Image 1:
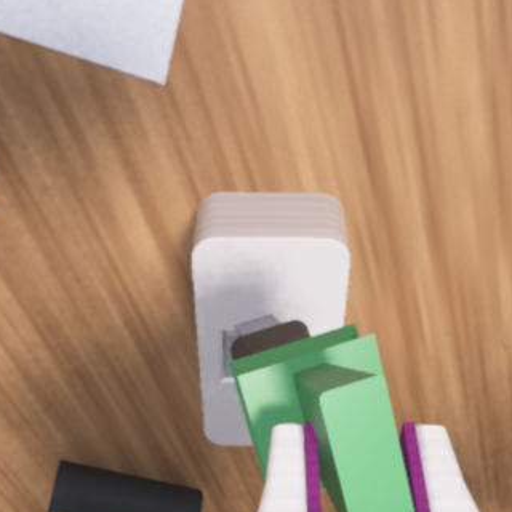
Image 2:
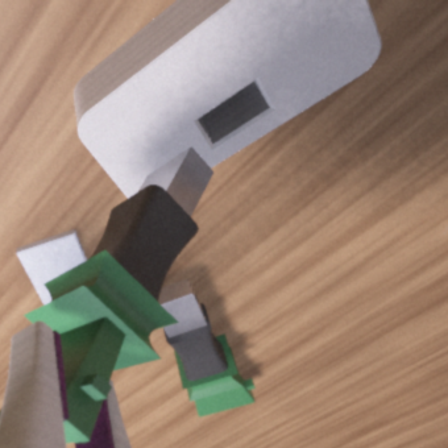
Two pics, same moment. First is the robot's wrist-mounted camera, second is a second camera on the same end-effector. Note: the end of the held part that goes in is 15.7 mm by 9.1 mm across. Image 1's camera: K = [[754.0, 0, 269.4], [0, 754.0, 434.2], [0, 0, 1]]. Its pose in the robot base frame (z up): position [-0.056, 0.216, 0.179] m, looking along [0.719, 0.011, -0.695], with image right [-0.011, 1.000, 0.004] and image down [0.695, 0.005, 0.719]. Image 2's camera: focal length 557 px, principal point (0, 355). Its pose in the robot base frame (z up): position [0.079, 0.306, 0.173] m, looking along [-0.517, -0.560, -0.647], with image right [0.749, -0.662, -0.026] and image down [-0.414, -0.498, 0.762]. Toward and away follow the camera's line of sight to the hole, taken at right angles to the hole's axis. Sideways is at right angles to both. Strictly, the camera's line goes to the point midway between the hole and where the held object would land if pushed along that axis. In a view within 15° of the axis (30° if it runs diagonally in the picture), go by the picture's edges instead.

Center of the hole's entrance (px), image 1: (241, 356)
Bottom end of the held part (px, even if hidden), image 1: (260, 350)
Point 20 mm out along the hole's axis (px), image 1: (239, 408)
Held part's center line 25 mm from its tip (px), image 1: (282, 374)
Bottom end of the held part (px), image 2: (180, 172)
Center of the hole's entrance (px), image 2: (234, 115)
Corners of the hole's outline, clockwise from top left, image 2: (197, 120), (256, 81), (271, 109), (213, 145)
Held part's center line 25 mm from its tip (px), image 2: (144, 235)
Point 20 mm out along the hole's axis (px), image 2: (253, 153)
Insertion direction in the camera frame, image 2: [0.03, -0.76, 0.65]
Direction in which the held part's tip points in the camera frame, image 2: [0.49, -0.76, 0.43]
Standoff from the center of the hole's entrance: 17.6 mm
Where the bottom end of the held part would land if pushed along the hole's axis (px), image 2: (169, 138)
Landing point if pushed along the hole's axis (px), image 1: (261, 306)

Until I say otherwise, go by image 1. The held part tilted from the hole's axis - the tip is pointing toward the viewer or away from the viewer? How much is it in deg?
28° away

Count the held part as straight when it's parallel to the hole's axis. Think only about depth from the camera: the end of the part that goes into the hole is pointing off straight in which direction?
Away from the camera

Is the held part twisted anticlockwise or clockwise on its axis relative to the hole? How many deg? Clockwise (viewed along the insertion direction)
13° anticlockwise

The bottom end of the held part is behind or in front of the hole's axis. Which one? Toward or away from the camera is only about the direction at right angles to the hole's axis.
In front

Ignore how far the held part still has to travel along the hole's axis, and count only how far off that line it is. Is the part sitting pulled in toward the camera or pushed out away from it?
Pulled in toward the camera, 16.9 mm.

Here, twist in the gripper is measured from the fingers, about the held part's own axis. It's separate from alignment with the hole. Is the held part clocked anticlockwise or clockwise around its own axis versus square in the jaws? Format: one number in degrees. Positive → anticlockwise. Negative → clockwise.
16

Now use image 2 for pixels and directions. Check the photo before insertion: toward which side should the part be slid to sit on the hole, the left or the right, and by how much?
The right, 17.4 mm

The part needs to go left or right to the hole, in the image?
Right
